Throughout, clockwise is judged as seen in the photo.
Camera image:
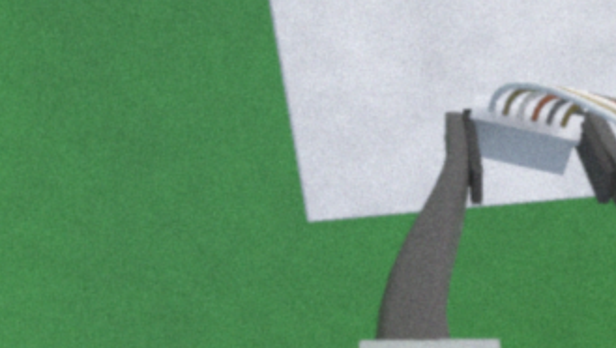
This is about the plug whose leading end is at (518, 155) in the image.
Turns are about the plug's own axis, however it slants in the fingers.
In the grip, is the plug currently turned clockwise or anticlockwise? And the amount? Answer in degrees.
Clockwise, 15°
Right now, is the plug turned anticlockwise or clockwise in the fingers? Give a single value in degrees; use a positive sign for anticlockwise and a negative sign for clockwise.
-15
